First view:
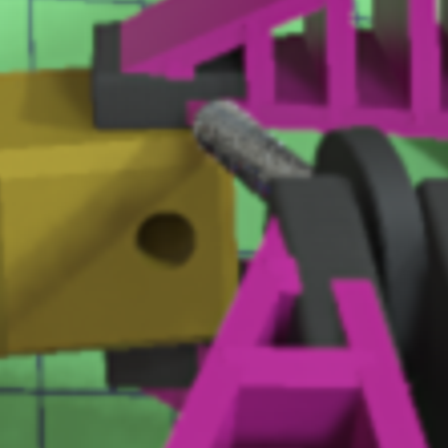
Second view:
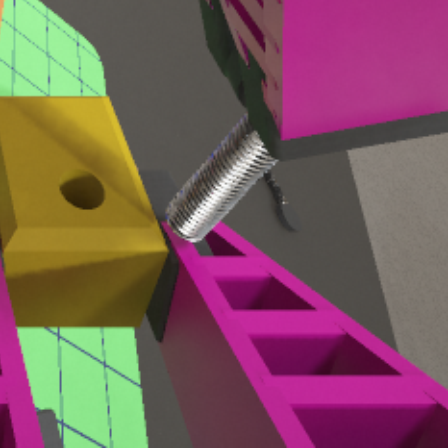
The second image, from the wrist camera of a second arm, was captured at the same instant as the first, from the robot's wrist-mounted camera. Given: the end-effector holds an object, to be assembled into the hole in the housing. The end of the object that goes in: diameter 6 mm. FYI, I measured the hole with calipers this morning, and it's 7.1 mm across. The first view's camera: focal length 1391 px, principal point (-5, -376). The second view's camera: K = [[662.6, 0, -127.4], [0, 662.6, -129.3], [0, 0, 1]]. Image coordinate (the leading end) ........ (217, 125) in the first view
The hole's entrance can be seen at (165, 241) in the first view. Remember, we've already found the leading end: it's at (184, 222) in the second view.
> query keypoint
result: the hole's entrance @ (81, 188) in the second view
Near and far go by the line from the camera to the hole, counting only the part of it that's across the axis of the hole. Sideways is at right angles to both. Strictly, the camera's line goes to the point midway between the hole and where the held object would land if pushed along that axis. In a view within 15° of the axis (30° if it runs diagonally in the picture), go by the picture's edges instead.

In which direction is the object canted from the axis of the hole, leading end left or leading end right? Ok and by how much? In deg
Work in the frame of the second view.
11 degrees left
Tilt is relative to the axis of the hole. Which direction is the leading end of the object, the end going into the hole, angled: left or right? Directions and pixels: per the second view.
left
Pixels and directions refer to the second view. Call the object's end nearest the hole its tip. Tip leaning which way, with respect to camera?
Away from the camera.
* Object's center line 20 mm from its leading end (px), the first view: (287, 184)
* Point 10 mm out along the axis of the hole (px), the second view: (92, 147)
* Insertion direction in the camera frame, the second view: [0.00, 0.87, 0.50]
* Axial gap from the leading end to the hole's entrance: 1 mm
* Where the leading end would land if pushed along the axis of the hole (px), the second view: (182, 226)
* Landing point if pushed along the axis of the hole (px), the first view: (215, 121)
